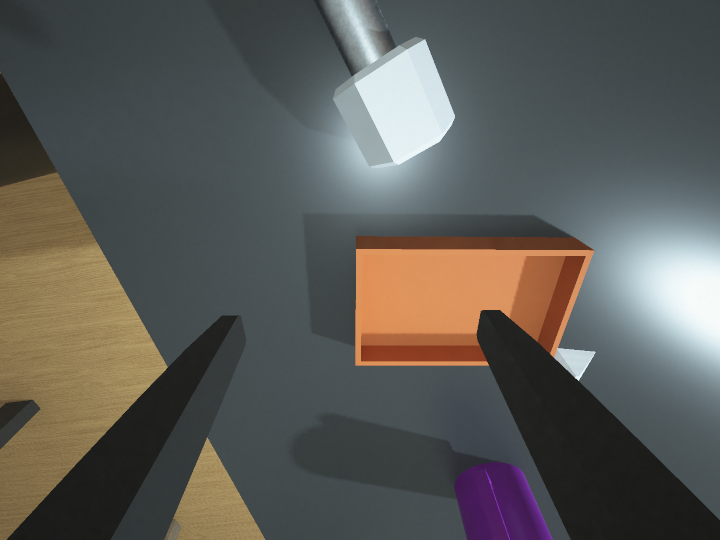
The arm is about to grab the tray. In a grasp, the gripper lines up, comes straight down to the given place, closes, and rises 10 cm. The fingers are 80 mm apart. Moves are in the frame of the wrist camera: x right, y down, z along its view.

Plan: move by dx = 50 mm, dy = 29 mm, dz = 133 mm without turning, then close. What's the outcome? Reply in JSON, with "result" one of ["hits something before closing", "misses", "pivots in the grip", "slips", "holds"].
{"result": "misses"}

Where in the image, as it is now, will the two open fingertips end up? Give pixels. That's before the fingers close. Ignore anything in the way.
(374, 335) and (482, 333)
